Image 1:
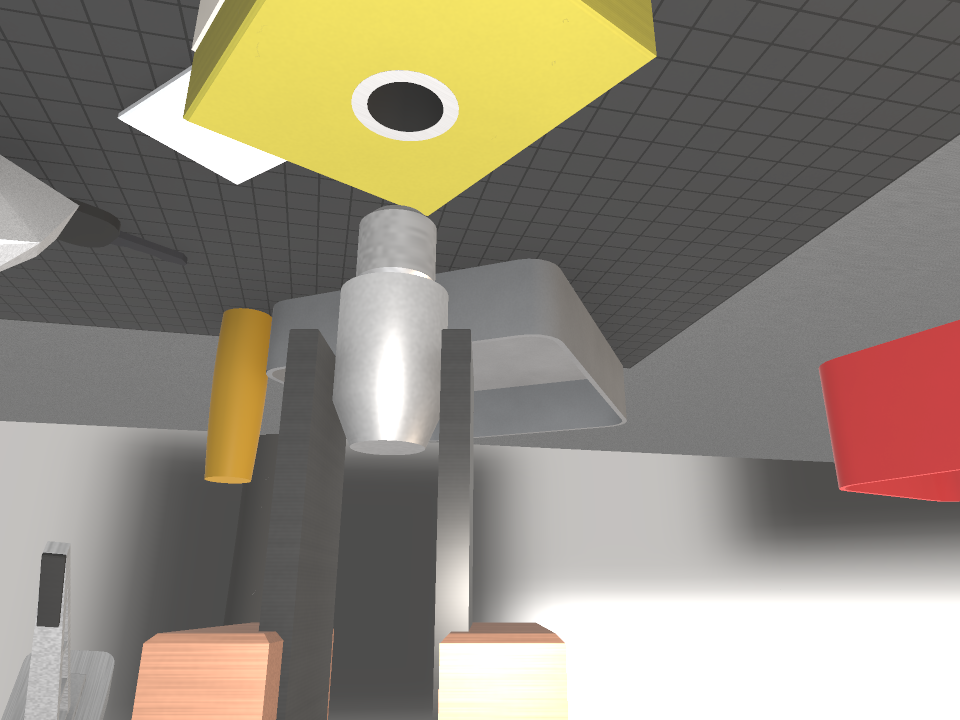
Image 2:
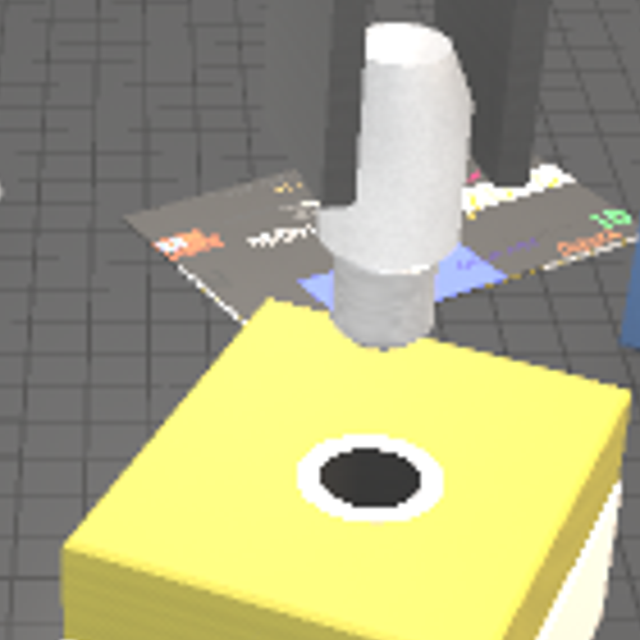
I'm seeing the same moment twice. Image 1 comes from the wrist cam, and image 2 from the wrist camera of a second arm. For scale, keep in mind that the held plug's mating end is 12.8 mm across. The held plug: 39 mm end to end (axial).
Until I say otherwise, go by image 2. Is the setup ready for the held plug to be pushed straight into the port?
Yes. It's lined up and straight, so guide it straight in.
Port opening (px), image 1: (405, 108)
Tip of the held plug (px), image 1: (398, 219)
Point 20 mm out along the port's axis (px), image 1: (400, 205)
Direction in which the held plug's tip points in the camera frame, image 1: [0.00, -0.94, 0.34]
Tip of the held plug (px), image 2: (380, 331)
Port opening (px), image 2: (370, 478)
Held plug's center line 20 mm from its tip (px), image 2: (391, 189)
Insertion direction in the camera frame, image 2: [-0.04, 0.83, 0.56]
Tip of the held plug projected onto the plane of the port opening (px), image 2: (368, 478)
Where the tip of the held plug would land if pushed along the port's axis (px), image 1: (404, 108)
